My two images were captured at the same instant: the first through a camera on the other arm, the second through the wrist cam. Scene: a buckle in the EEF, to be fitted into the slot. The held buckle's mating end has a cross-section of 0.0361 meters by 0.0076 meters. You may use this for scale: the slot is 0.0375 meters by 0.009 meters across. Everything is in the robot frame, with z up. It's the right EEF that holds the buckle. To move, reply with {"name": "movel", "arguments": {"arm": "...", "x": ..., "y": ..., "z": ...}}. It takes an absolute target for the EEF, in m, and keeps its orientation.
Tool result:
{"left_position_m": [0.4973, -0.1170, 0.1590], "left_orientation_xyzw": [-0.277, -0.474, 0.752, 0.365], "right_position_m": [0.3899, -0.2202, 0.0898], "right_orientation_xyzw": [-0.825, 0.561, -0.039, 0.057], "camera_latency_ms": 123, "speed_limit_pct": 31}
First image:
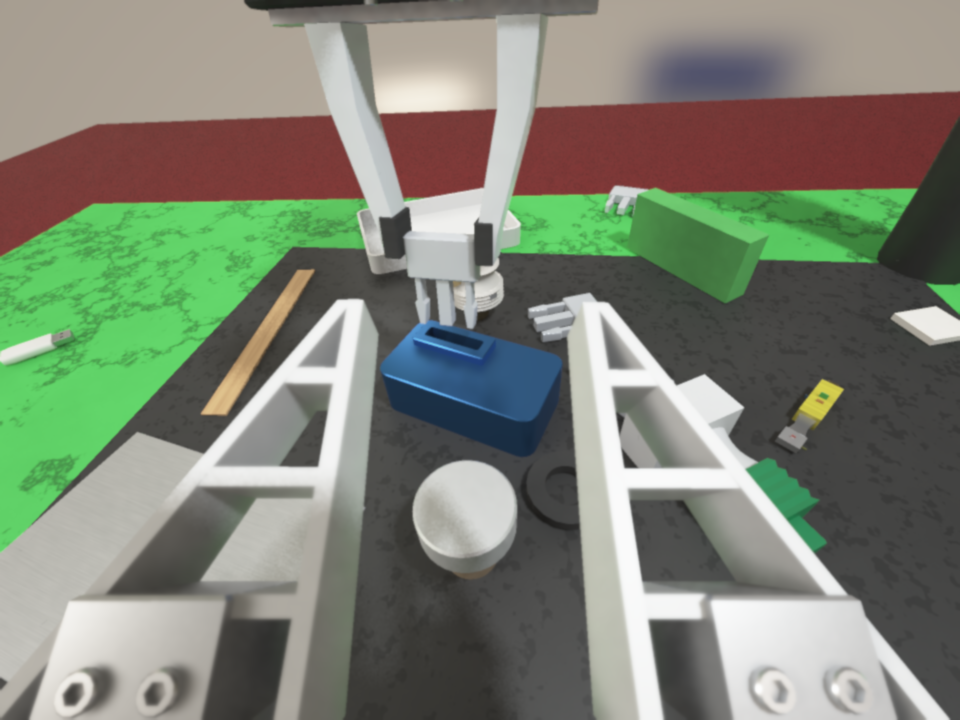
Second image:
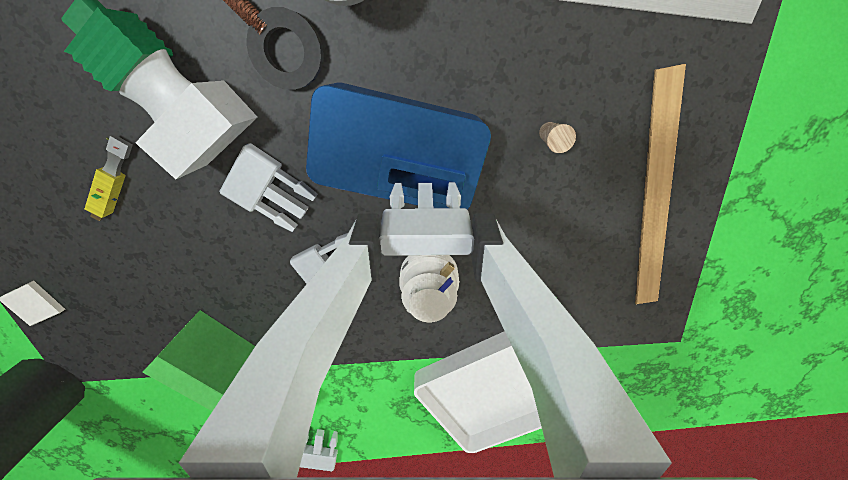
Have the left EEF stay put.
{"name": "movel", "arguments": {"arm": "left", "x": 0.4973, "y": -0.1170, "z": 0.1590}}
